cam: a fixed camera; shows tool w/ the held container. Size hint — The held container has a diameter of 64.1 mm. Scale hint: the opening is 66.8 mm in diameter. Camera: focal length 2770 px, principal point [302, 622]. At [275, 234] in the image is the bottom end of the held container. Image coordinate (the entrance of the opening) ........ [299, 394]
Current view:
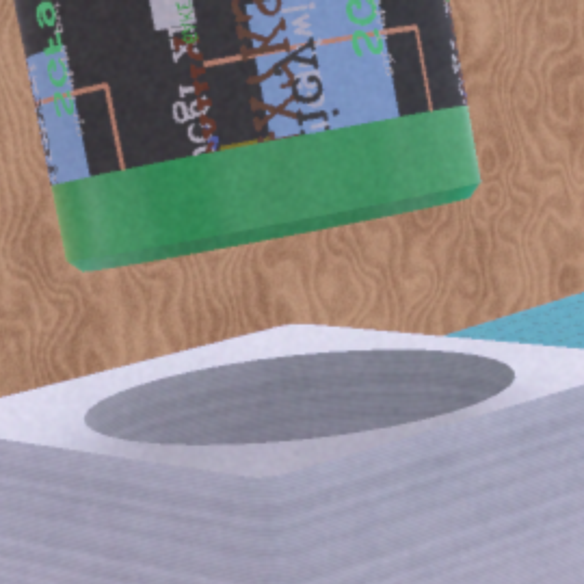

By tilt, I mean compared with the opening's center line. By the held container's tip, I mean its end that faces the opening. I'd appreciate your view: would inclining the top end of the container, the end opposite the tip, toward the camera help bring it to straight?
Yes

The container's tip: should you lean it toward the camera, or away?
away

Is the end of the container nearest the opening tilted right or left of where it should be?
right

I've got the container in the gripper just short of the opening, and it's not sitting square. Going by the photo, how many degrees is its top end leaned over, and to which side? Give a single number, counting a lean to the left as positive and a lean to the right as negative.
4.7°
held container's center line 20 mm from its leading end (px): [251, 102]
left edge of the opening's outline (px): [84, 416]
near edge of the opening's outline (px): [304, 439]
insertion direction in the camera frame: [0.10, 0.96, 0.27]
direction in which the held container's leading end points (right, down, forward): [0.19, 0.97, 0.16]
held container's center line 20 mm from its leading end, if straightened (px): [261, 101]
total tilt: 8.3°
